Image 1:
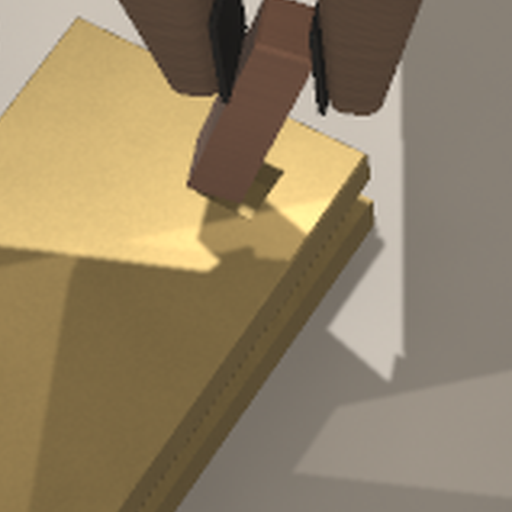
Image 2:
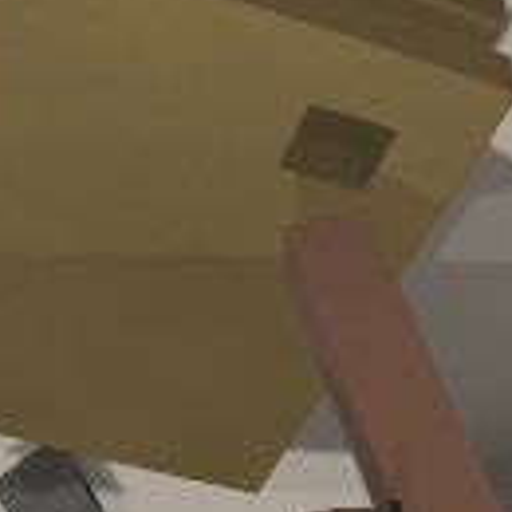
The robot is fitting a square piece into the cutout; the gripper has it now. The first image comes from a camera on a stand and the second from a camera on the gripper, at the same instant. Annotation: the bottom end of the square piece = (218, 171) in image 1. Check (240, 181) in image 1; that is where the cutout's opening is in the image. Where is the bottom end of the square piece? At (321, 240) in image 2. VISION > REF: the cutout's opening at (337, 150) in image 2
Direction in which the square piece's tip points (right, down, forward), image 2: [-0.34, -0.78, 0.52]
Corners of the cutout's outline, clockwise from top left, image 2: (311, 104), (398, 131), (361, 194), (278, 169)
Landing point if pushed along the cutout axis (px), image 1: (224, 204)
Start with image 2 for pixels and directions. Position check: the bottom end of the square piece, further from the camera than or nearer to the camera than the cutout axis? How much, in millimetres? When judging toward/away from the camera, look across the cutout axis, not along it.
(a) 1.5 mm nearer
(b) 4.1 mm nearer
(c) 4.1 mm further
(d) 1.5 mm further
c
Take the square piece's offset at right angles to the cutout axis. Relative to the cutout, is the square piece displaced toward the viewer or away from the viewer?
Away from the viewer
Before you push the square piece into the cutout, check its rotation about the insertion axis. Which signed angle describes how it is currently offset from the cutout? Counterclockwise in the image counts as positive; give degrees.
+21.0°
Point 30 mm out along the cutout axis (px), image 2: (335, 391)
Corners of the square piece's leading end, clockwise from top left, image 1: (199, 142), (247, 156), (237, 200), (189, 186)
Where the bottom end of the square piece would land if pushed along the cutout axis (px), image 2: (322, 180)
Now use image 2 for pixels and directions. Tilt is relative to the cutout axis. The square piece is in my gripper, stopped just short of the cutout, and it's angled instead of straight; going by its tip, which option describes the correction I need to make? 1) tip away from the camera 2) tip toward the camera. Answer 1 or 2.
1
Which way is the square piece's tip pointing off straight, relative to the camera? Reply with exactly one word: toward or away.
toward
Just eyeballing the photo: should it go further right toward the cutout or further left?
It should go further right.
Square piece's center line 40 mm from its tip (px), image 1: (282, 45)
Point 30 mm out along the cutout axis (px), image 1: (218, 57)
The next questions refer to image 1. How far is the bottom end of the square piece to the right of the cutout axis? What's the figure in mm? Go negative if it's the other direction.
-2.7
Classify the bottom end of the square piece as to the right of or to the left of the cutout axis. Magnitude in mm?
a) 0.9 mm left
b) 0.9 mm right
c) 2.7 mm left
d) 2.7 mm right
c
